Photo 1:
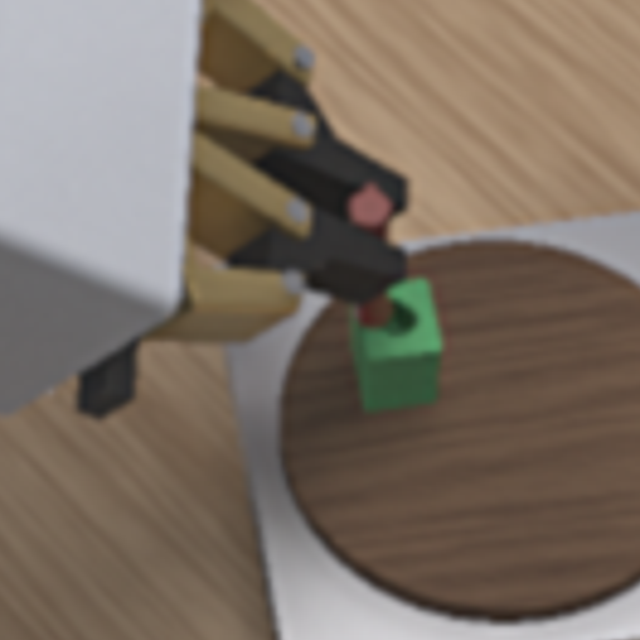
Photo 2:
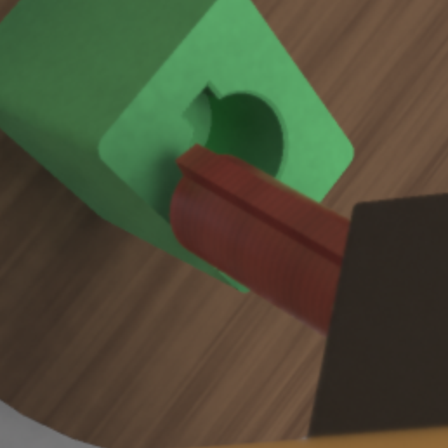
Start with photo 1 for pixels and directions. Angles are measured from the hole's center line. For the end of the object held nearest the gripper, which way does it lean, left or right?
left
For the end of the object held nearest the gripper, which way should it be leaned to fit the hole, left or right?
right
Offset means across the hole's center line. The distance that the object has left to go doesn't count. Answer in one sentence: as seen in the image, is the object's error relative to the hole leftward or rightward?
Its error is leftward.
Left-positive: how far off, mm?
4.7 mm
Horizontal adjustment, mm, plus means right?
4.7 mm
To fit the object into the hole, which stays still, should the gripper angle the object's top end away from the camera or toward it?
Angle the top end 4.8 degrees away from the camera.
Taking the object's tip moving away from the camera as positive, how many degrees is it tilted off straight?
4.8°
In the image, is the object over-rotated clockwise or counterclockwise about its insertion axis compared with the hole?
clockwise
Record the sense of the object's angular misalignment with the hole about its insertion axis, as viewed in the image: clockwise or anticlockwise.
clockwise
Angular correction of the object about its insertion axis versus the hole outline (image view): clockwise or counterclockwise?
counterclockwise
